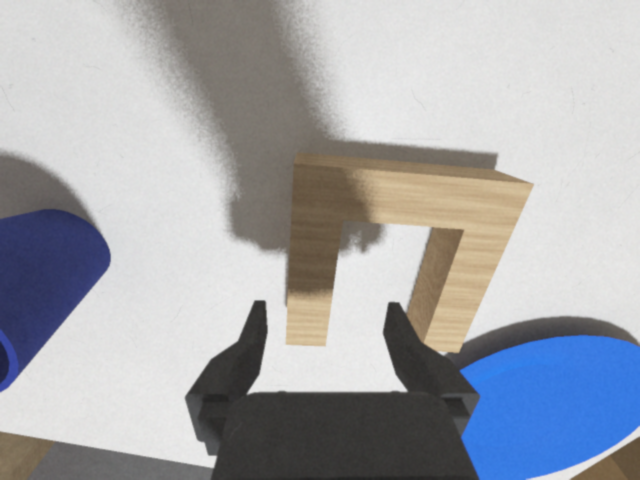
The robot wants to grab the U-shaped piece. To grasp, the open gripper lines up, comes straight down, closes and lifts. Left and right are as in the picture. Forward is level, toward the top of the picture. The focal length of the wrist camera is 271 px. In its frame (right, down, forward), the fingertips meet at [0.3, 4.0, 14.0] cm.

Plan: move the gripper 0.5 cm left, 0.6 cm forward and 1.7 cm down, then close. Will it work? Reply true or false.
false

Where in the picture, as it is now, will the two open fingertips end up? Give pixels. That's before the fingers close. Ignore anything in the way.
[261, 287] and [370, 288]

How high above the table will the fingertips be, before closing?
4.4 cm
